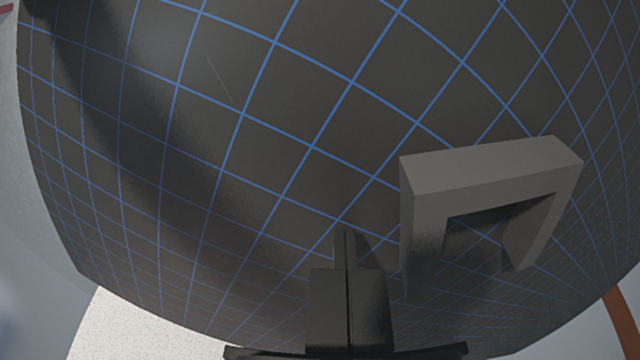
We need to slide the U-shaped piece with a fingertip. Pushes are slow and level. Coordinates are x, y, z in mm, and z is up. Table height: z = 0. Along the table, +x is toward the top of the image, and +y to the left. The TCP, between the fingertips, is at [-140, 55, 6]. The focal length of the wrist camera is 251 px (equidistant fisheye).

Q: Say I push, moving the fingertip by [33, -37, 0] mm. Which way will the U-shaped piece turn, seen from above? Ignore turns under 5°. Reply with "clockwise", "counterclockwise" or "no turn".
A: clockwise
